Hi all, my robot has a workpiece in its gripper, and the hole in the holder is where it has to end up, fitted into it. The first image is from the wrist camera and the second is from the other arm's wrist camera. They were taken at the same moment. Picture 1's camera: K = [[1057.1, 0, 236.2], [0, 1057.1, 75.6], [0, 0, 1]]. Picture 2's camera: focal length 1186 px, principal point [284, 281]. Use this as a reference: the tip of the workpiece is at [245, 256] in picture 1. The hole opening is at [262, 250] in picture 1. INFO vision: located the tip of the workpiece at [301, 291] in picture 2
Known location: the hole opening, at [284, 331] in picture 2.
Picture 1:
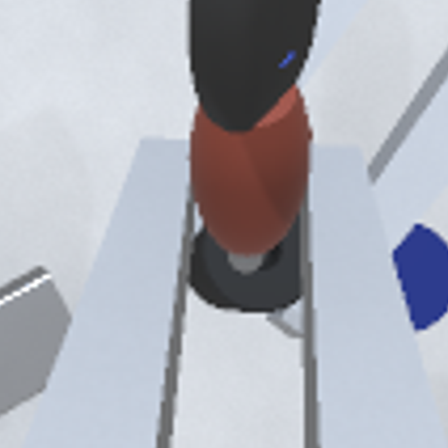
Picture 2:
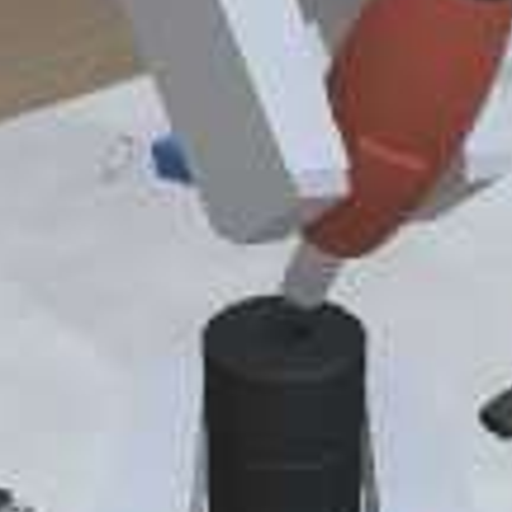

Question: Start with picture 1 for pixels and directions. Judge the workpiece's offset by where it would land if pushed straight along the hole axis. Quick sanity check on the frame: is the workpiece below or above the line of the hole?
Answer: Below
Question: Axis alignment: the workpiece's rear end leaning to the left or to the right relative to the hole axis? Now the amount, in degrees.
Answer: Left, 7°
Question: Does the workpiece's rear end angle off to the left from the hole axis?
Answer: Yes
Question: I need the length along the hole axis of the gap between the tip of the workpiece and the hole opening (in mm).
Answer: 3 mm
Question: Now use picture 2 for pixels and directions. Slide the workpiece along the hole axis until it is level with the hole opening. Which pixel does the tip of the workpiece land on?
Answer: [301, 319]
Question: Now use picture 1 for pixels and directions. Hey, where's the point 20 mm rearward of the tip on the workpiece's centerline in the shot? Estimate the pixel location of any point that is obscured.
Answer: [249, 166]
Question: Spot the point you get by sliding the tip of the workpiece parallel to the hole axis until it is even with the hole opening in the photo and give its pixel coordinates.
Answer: [242, 257]
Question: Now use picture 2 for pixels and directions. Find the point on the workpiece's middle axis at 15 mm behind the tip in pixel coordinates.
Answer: [367, 161]
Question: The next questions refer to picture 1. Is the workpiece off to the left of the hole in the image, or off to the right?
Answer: It's off to the left.
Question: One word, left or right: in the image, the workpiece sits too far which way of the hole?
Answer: left
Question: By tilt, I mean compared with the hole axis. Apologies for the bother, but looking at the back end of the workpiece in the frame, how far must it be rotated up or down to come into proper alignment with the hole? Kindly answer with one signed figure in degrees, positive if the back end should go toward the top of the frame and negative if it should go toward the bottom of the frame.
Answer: -23°
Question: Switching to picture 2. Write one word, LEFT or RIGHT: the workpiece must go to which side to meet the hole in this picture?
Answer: LEFT
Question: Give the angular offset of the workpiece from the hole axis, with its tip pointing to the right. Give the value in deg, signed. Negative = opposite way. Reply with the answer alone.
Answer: -19
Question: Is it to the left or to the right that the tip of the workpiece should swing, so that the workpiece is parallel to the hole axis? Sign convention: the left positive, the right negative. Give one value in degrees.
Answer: -19
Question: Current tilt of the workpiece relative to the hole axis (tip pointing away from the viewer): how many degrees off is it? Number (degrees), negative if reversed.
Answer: +15
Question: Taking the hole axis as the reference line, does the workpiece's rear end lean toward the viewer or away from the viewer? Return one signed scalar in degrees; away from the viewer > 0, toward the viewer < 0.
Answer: -15
